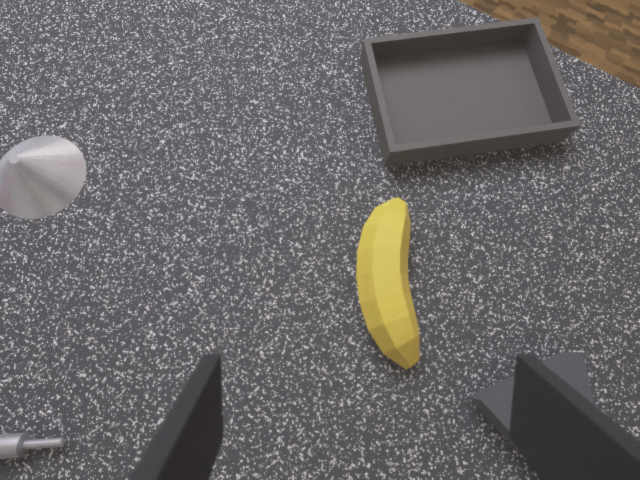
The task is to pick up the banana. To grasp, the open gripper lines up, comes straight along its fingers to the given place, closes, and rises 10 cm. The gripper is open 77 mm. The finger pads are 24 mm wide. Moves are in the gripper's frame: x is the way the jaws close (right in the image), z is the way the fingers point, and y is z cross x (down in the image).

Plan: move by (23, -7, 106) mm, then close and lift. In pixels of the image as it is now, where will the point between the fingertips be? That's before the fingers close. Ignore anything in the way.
(384, 274)

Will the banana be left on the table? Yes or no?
No
